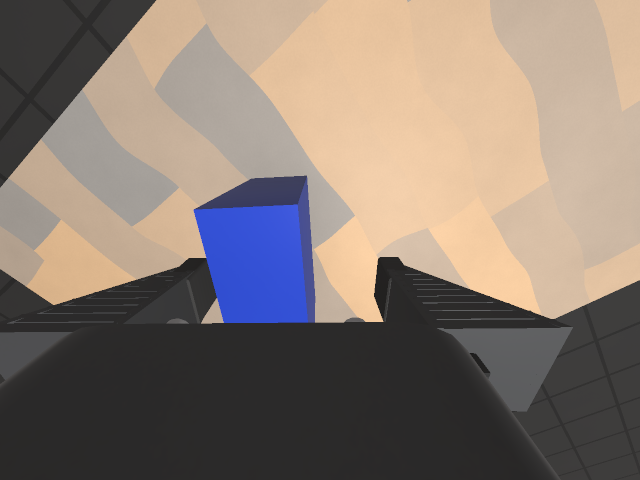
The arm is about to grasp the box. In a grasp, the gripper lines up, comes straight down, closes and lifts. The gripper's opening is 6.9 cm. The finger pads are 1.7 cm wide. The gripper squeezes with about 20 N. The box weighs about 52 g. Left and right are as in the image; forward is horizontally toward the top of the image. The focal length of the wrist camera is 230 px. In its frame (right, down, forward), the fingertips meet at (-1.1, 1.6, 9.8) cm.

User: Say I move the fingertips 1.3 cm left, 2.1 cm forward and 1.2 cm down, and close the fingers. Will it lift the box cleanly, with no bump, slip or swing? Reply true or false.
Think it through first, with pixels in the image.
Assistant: Open fingertips: (188, 222) and (345, 222)
Their height above the table: 4.6 cm
Way in: clear.
The fingers overlap it by 2.5 cm from their tips.
Width at the pads: 3.3 cm
Once gripped, the pads press on it head-on.
Weight: about 52 g
Center of mass: (278, 271), 3.1 cm horizontally from the middle of where it's gripped
The pads can hold that.
Answer: true

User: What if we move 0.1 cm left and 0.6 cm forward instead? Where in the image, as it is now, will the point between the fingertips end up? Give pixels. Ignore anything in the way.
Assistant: (291, 266)

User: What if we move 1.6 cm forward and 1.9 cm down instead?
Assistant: (297, 227)

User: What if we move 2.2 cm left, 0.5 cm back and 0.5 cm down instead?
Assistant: (248, 281)

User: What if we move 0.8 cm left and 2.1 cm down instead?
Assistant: (282, 255)

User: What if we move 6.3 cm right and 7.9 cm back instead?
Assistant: (412, 398)

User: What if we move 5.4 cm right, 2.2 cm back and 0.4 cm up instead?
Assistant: (415, 324)

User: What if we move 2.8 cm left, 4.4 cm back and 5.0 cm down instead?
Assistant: (264, 293)

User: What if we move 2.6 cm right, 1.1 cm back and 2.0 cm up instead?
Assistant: (361, 332)
